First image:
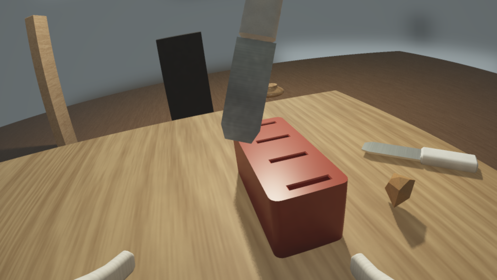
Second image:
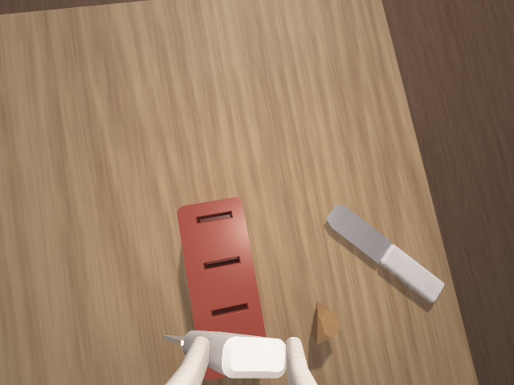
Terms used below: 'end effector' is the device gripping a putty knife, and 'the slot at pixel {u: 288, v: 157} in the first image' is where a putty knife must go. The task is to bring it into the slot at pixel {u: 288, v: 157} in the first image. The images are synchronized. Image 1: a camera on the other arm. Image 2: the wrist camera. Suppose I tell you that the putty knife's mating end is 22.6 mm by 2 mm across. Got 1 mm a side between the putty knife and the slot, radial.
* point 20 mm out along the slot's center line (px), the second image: (230, 318)
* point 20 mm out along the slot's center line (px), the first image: (286, 128)
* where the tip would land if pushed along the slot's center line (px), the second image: (184, 327)
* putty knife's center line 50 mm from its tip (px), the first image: (253, 54)

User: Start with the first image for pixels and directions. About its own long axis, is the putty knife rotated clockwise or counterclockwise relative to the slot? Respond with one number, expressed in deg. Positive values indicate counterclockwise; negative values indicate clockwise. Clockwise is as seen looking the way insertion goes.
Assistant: -18

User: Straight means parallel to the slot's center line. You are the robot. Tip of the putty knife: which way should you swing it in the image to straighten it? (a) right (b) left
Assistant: a

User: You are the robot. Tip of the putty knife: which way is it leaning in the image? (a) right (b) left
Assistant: b

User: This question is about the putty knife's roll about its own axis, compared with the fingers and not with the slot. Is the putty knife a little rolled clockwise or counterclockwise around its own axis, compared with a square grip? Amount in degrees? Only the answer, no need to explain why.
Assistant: clockwise, 3 deg
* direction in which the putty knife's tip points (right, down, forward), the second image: [-0.40, 0.34, 0.85]

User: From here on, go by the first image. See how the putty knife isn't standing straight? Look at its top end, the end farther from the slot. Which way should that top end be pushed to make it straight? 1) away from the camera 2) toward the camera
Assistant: 2

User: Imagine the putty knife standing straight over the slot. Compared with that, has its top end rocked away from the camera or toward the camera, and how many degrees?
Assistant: Away from the camera, 15 degrees.
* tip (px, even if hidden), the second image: (180, 337)
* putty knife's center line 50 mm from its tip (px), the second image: (201, 342)
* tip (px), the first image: (238, 141)
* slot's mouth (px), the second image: (229, 310)
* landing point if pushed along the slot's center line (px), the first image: (242, 171)

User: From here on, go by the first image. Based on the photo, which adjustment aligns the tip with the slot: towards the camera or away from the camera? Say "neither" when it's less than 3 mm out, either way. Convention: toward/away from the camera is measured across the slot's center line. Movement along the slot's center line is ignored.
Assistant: away

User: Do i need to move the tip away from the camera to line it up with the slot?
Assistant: yes
